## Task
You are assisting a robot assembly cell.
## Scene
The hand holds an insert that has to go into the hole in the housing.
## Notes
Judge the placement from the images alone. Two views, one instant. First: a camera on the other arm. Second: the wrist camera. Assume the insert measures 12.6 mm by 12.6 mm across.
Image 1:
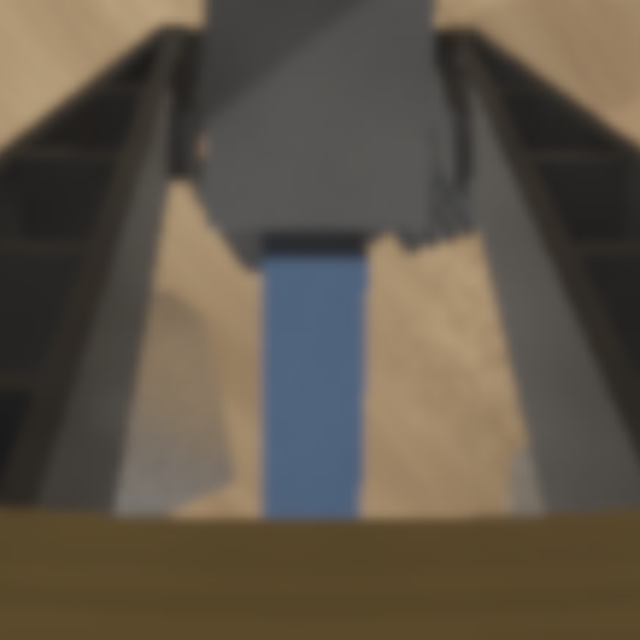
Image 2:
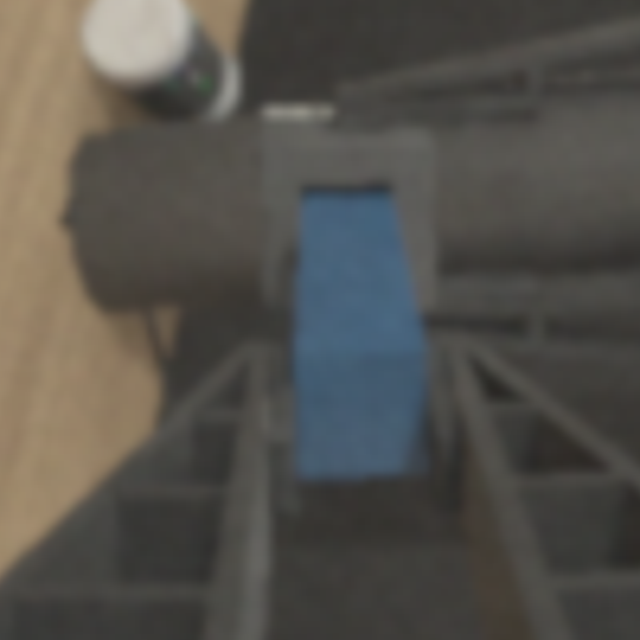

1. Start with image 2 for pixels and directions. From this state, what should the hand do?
It's lined up and straight, so push it straight in.
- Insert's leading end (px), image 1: [314, 235]
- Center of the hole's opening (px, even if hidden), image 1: [315, 185]
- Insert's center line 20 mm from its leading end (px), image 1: [312, 372]
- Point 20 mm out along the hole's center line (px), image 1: [313, 326]
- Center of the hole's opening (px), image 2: [347, 229]
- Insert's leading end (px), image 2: [348, 239]
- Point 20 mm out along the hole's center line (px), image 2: [350, 260]
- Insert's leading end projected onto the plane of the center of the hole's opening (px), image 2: [347, 229]
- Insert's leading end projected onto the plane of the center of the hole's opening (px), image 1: [315, 185]
